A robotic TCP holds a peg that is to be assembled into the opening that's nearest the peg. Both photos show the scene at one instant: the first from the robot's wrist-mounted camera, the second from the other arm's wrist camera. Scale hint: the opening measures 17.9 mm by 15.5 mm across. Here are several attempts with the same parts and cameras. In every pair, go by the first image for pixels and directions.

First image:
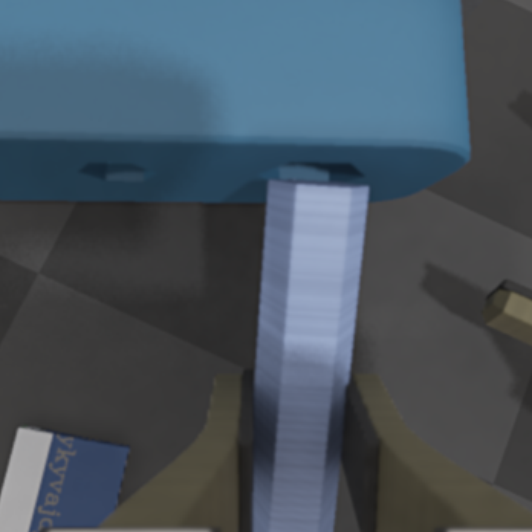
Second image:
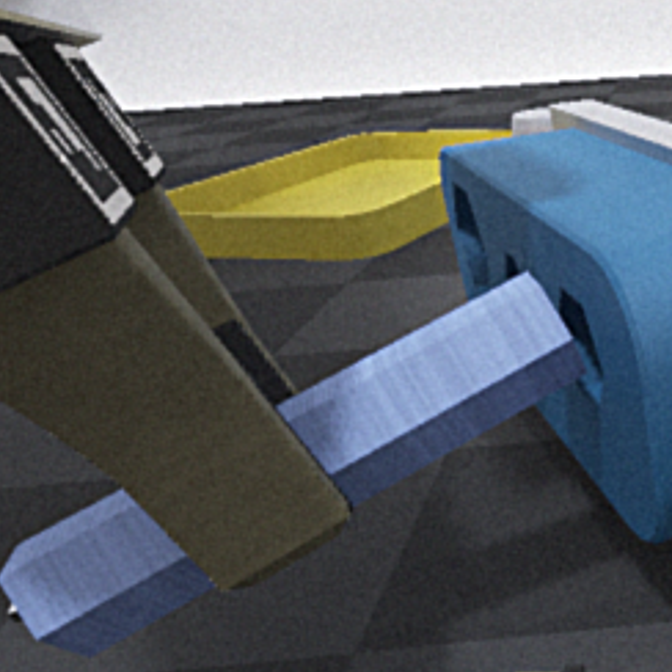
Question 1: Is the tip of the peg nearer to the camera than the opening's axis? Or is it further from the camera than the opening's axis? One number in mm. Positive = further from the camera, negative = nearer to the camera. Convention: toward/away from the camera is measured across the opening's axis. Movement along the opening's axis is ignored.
-4.5

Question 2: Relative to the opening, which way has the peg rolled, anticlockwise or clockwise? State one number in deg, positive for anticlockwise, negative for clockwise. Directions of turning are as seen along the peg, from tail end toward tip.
4

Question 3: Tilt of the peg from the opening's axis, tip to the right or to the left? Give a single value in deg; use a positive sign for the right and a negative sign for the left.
6
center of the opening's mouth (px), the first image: (311, 175)

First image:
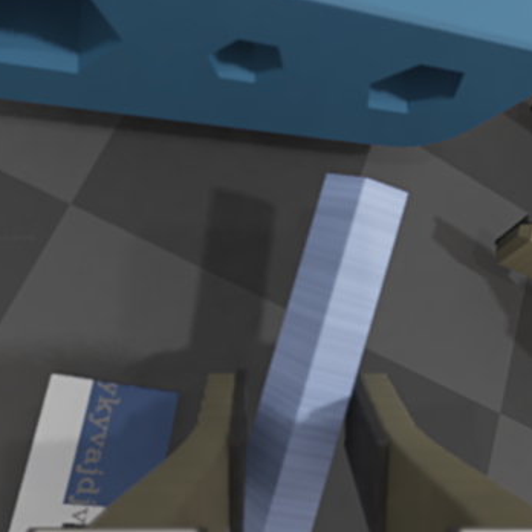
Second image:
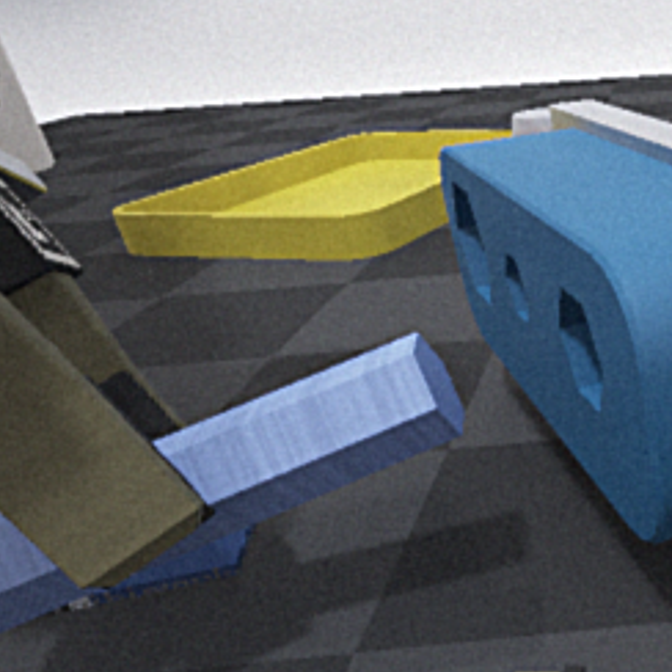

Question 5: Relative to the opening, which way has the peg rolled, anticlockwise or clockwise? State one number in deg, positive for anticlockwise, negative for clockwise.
3

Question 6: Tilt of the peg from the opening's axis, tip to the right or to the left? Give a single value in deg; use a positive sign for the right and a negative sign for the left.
20
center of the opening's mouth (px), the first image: (413, 91)

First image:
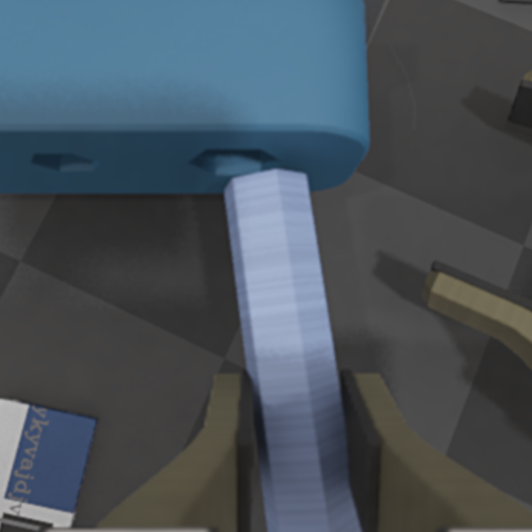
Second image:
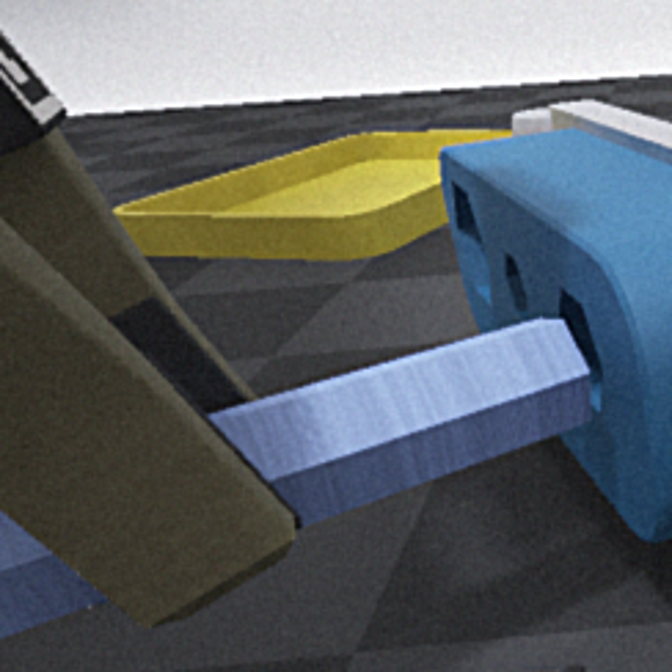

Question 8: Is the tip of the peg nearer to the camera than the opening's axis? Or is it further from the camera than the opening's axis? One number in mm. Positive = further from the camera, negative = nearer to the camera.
-0.2

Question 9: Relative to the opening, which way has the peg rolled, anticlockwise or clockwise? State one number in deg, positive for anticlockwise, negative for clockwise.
15

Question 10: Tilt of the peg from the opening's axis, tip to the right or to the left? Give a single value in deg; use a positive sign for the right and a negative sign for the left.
-8
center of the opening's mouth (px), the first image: (235, 162)

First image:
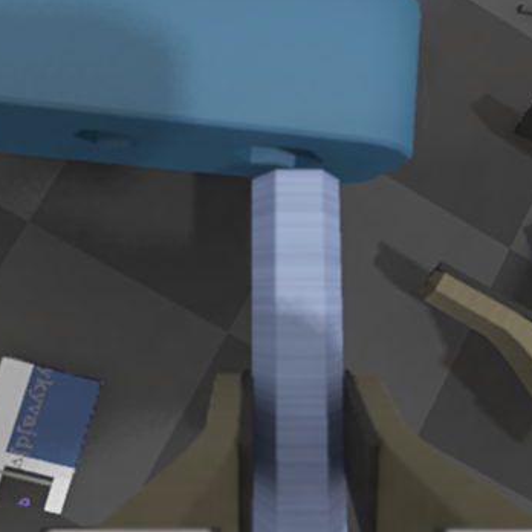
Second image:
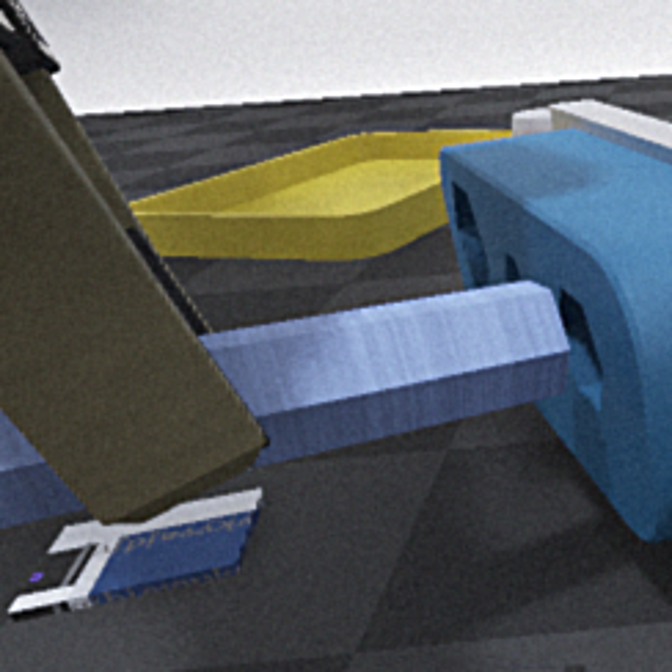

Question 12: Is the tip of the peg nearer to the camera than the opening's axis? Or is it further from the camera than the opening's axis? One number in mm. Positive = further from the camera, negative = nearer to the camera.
-3.6

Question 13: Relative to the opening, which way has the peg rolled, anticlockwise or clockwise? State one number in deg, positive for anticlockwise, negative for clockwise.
6

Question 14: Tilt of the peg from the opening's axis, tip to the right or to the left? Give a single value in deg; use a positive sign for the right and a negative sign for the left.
-5
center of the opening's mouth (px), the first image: (278, 156)
